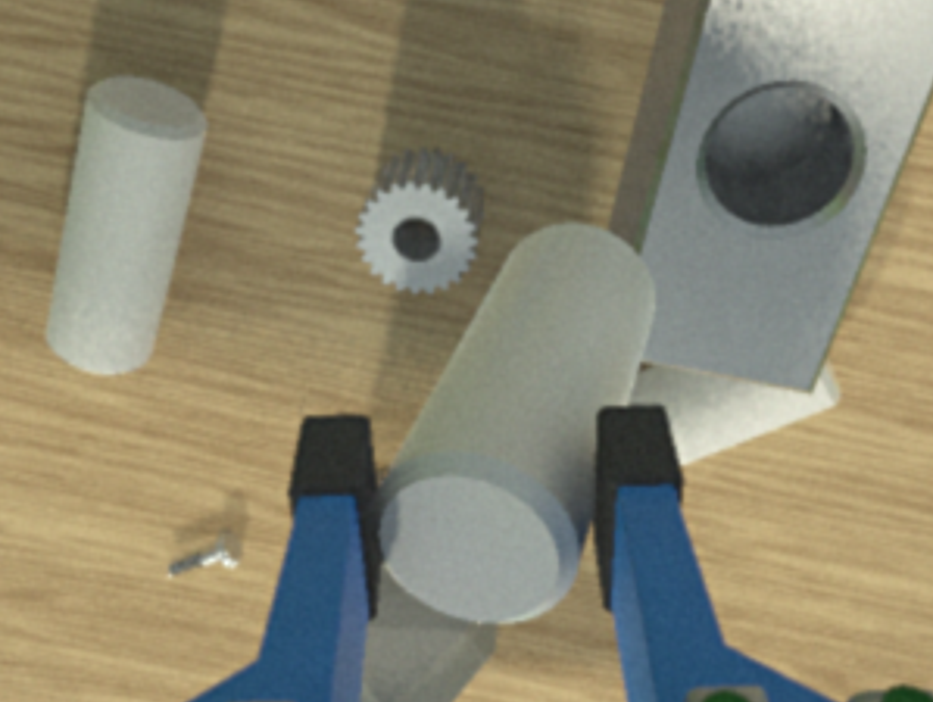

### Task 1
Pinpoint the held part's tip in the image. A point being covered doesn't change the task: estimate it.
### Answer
(579, 291)

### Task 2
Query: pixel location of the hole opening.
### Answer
(780, 163)

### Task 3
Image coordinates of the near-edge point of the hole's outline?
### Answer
(774, 92)

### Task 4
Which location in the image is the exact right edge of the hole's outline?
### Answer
(856, 150)

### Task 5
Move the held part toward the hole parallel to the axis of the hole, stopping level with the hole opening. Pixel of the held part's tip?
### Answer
(581, 211)

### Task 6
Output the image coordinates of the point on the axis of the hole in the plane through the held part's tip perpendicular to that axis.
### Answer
(805, 240)

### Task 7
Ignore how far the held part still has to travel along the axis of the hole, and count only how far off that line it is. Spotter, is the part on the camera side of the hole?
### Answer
No

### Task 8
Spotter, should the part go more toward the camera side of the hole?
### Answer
Yes

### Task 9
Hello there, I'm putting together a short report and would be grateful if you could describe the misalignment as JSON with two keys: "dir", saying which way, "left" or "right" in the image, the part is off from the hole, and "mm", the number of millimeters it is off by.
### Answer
{"dir": "left", "mm": 36}

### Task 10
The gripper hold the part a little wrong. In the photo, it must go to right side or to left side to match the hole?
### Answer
Right side

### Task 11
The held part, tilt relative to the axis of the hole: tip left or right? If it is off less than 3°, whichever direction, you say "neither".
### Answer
Right

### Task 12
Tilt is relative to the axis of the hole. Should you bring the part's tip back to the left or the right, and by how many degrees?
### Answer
The left, 10°

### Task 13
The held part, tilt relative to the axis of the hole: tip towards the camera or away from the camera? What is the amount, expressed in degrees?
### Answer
3° away

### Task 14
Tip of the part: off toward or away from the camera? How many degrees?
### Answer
Away, 3°

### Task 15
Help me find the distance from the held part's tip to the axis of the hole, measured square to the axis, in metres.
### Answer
0.036
